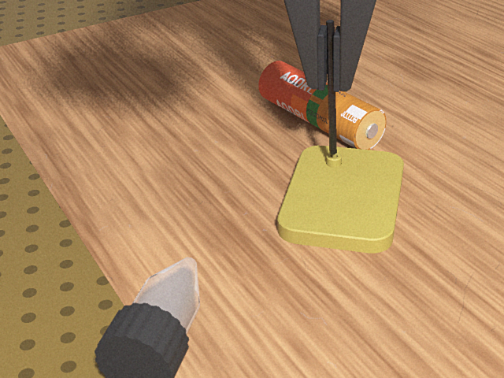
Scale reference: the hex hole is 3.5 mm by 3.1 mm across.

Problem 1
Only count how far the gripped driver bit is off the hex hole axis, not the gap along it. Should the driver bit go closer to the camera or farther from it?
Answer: Farther

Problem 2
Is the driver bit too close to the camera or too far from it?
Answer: Too close

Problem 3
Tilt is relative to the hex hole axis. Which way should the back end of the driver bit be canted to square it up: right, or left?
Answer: It should be canted right.
